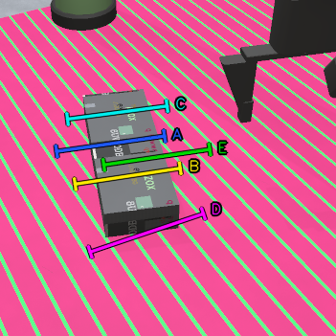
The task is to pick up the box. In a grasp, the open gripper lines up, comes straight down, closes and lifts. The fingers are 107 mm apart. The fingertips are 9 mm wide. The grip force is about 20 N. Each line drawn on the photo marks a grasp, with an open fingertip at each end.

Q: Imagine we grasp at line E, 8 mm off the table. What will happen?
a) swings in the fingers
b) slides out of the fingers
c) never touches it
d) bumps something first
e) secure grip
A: d
